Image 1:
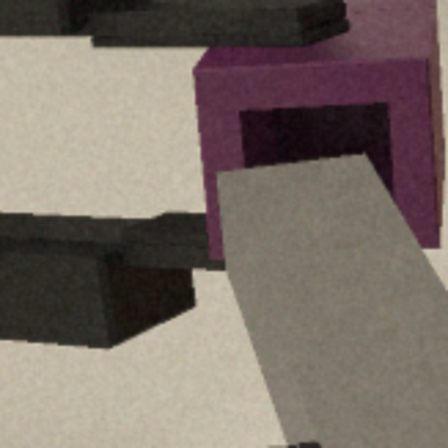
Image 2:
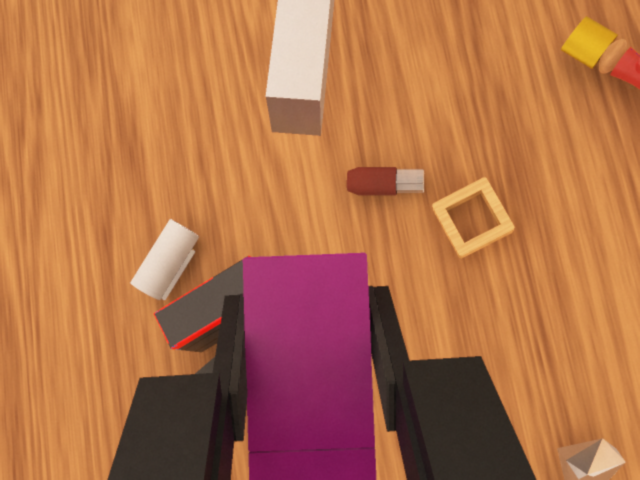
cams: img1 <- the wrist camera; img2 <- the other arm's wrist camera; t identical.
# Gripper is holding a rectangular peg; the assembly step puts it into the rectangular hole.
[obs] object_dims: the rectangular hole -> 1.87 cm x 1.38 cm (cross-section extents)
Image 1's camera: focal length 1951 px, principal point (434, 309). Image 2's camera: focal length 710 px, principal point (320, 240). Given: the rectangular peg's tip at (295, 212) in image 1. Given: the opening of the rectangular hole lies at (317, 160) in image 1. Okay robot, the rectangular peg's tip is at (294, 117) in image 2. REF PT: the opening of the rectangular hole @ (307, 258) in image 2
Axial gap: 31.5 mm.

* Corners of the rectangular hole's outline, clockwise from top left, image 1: (238, 110), (388, 102), (395, 210), (248, 217)
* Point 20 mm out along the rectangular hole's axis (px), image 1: (304, 201)
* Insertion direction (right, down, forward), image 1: [0.02, -0.31, 0.95]
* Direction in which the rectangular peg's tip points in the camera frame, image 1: [-0.23, -0.40, 0.89]
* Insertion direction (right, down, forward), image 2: [0.04, 1.00, -0.08]
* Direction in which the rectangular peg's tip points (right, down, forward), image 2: [-0.09, 0.95, -0.31]
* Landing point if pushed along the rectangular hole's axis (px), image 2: (299, 259)
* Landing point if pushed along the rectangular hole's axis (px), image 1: (317, 147)

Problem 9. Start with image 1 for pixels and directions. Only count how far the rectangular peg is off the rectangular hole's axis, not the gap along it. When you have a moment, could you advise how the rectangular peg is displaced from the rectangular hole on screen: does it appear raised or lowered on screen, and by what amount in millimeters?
Raised, 1.7 mm

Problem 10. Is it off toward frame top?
Yes

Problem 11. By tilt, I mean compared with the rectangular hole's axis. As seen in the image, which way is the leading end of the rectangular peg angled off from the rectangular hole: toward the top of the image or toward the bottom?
top

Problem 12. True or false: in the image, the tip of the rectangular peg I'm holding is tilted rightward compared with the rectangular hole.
False

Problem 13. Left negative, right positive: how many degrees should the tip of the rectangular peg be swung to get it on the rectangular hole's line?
14°
